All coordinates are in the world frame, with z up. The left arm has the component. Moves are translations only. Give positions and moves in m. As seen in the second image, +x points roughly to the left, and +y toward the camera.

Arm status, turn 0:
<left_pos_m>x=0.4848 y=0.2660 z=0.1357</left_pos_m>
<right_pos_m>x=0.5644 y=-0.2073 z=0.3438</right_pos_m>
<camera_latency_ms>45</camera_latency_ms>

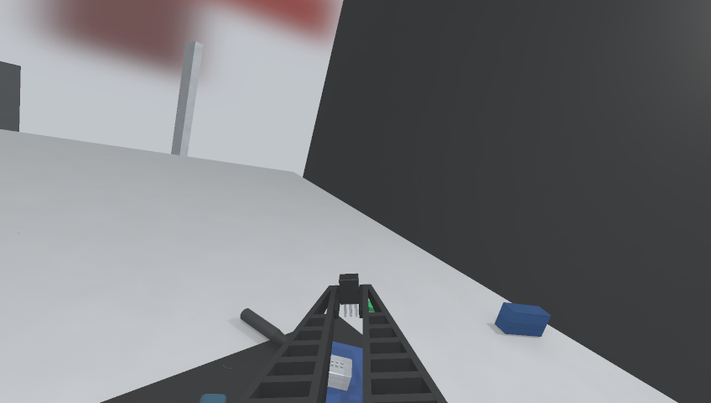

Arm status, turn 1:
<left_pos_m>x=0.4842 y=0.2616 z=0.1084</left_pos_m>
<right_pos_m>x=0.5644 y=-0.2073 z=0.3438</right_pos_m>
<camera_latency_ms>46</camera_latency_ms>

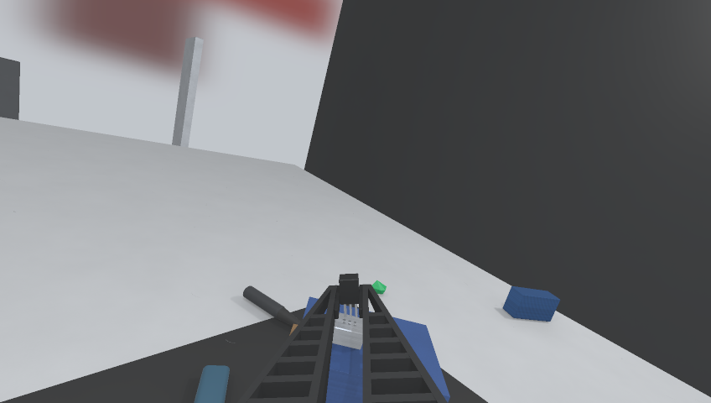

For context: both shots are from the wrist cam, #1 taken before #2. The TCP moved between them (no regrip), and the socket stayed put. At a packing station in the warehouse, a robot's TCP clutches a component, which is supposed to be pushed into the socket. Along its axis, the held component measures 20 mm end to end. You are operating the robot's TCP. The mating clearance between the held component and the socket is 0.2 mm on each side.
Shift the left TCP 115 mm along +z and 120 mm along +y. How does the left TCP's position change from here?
x=0.0000 y=0.1200 z=0.1150
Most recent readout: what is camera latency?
46 ms
